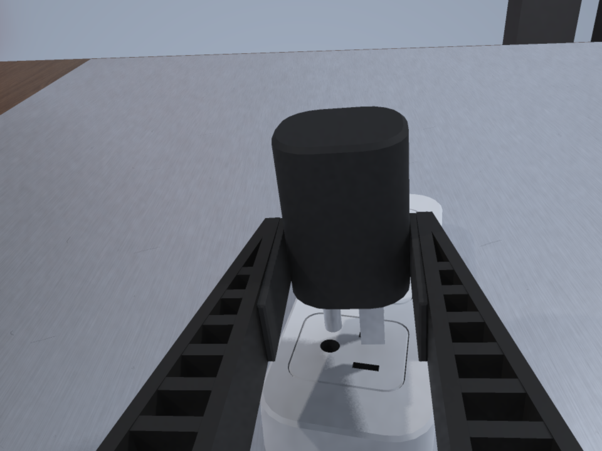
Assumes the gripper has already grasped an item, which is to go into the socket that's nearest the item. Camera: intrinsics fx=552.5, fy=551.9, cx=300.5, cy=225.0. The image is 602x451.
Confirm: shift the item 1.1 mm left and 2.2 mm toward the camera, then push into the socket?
Not yet. Tilt the item's upper end 4° right and 2° away from the camera, pivoting on its leading end. Turn it 7° clockwise, as seen from its upper end. Then make that move, and guide it straight in.
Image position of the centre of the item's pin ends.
[354, 327]
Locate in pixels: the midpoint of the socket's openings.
[350, 348]
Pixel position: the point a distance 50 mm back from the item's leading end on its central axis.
[342, 165]
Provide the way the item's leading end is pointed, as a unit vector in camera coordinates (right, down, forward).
[0.11, 0.85, 0.51]
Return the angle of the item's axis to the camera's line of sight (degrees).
48°
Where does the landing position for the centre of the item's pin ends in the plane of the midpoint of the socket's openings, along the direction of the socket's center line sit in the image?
[354, 343]
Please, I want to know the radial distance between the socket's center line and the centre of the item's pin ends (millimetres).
2.4 mm
